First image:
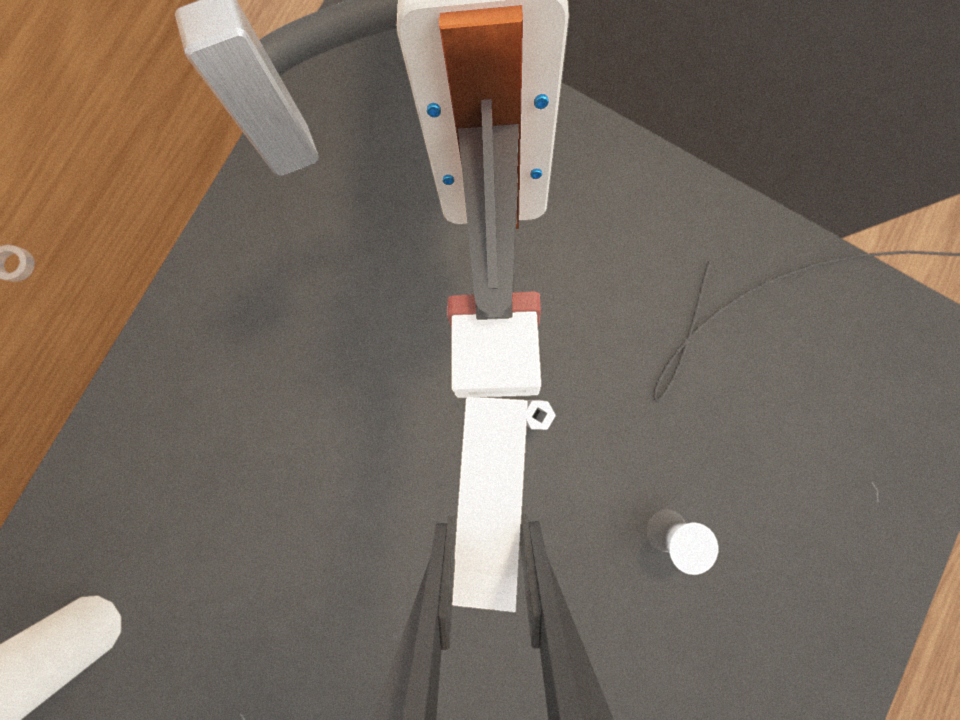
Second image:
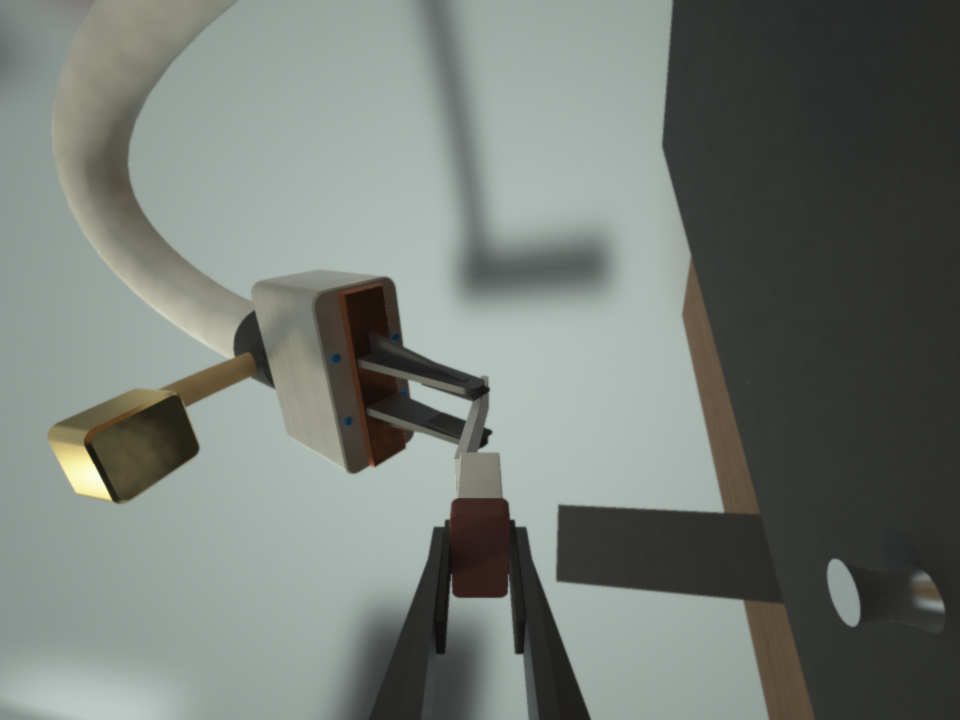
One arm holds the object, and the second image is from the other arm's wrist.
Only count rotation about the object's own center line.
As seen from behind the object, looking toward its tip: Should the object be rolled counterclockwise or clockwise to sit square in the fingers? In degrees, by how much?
clockwise, 4°
